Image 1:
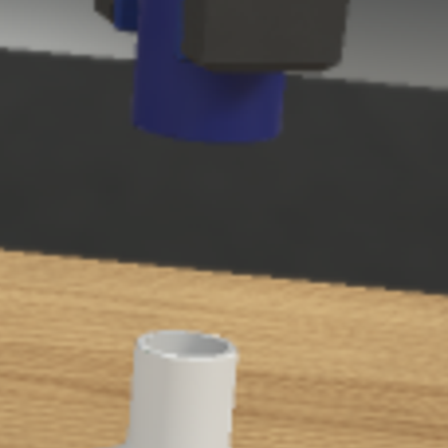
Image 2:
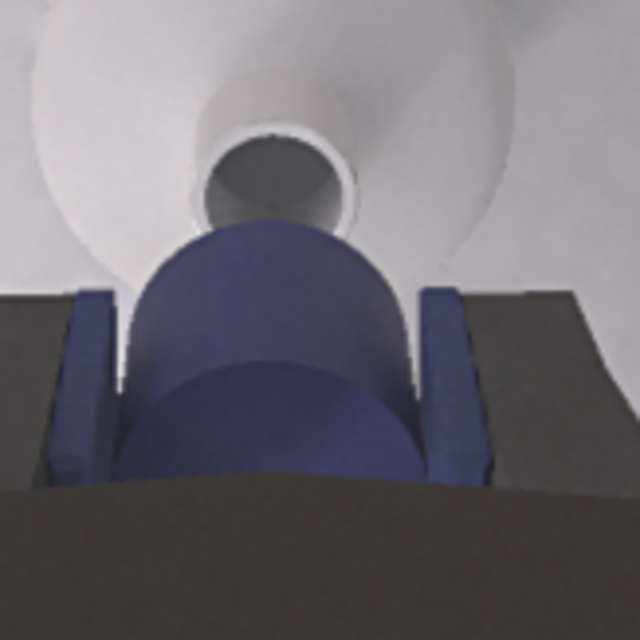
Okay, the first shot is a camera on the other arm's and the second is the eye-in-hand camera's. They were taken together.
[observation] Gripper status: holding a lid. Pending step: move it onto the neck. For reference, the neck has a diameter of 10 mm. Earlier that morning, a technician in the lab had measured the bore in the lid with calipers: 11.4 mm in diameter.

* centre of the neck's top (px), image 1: (186, 344)
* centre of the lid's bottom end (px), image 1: (205, 128)
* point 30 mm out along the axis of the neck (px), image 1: (211, 38)
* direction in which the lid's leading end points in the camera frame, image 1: [-0.07, 0.97, 0.24]
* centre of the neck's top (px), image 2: (273, 200)
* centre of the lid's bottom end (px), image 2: (267, 348)
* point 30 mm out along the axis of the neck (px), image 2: (277, 424)
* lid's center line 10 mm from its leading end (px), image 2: (268, 436)
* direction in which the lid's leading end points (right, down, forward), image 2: [0.03, -0.30, 0.95]
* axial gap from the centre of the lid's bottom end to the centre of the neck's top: 21.4 mm
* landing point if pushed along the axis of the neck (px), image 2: (266, 198)
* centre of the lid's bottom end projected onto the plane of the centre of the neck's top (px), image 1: (187, 345)

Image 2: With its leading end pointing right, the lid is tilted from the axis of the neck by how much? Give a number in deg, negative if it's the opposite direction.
0.0

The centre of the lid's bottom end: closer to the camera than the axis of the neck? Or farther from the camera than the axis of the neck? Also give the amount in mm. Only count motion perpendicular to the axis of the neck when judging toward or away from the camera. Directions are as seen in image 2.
0.1 mm closer
